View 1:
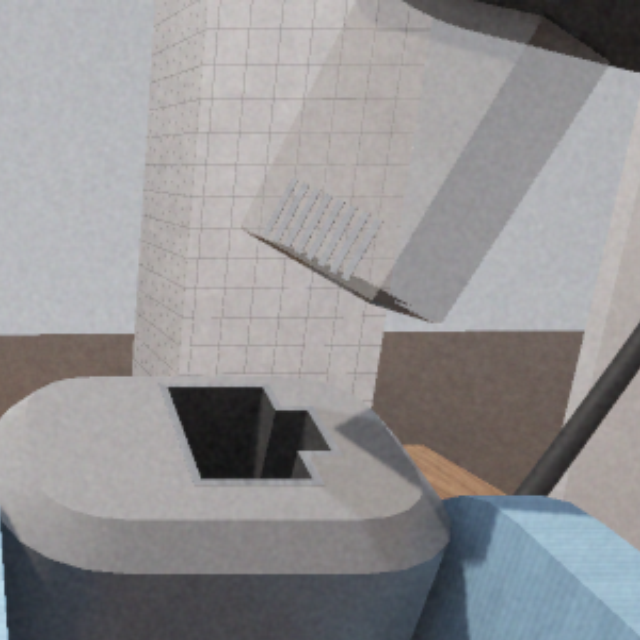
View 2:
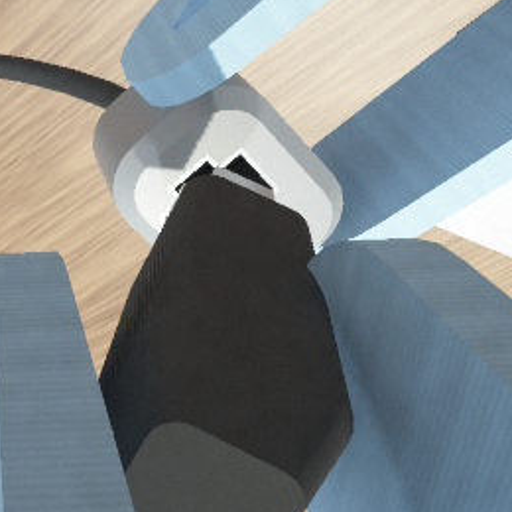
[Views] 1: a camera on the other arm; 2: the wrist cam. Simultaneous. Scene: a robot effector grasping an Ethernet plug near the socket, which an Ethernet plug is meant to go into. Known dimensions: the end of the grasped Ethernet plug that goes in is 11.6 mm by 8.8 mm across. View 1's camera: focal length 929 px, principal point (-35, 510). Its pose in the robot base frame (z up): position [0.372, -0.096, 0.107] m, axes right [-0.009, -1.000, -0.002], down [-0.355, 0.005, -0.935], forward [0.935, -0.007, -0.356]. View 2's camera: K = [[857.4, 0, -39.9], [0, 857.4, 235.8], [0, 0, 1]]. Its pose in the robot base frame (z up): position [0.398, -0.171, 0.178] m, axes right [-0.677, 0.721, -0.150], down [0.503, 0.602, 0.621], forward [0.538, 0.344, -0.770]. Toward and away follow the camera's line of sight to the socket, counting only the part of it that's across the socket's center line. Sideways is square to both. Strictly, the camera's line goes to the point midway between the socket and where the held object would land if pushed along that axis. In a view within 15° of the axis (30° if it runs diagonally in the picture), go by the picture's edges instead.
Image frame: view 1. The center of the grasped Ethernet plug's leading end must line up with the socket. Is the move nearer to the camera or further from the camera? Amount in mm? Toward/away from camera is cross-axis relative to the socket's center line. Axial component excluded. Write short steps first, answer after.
View 1: leading end at (334, 275), socket at (234, 430)
View 2: leading end at (219, 223), socket at (218, 203)
Let g be the gap along the axis, d the offset away from view 1's camera, and s the offset to the right in view 1
s ≈ 3.9 mm
In view 1 it looks 10.1 mm out along the axis: 0.87 g + 0.49 d - 0.02 s = 10.1
In view 2 it looks -1.1 mm across the axis (right is positive): -0.98 d + 0.21 s = -1.1
Solving: g = 10.6 mm, d = 2.0 mm
Final answer: Nearer, 2.0 mm

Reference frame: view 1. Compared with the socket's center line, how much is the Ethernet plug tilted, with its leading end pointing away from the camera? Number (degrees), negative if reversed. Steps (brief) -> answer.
If it were straight, the Ethernet plug would be seen about 70° from end-on
It's seen about 85° from end-on
Its tail end leans 85 - 70 = 15° further from the camera, so its leading end points nearer to the camera
Final answer: -15

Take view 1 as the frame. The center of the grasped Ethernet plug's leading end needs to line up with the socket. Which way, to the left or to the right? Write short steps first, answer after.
Leading end at (334, 275), socket at (234, 430)
Gap along the axis ≈ 10.6 mm
Pushed straight in, it lands at (297, 427)
Its miss has a component of 61.1 px to the right
Scale that way ≈ 15.61 px/mm
Offset = 61.1 / 15.61 = 3.9 mm
Final answer: Left

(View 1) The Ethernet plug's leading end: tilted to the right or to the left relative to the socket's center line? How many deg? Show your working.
Leading end at (334, 275)
10 mm back along its center line: (431, 108)
If it were straight, that would be at (378, 98)
The difference has a component of 57.5 px to the right
At about 19.61 px/mm, that's 57.5 / 19.61 = 2.9 mm
Its tail end leans asin(2.9 / 10) = 17° that way, so its leading end points to the left
Final answer: Left, 17°

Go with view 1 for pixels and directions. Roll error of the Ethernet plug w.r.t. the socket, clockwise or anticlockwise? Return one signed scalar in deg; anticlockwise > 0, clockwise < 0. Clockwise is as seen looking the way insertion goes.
24

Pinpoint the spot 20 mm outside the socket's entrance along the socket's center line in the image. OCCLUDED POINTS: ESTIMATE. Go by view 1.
(297, 113)

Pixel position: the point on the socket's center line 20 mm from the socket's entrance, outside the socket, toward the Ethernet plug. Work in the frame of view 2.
(276, 287)

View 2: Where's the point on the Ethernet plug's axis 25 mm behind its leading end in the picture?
(211, 305)

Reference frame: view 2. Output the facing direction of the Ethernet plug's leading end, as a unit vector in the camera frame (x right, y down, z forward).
[0.30, -0.29, 0.91]

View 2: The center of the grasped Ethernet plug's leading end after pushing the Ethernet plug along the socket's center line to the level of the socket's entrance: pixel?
(193, 183)

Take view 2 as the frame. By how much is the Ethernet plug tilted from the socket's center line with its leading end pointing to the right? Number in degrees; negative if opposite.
10

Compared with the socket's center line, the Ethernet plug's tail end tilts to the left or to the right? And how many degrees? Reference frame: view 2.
Left, 10°
